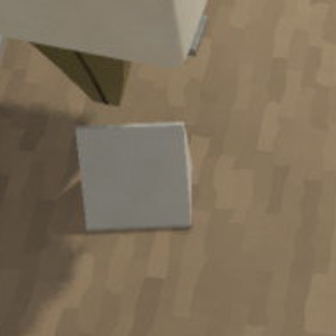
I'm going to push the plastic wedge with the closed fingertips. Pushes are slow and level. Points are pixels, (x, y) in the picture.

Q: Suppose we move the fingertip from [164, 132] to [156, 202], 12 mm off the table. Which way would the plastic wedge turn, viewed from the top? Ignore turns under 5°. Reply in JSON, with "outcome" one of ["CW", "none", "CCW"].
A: {"outcome": "CW"}
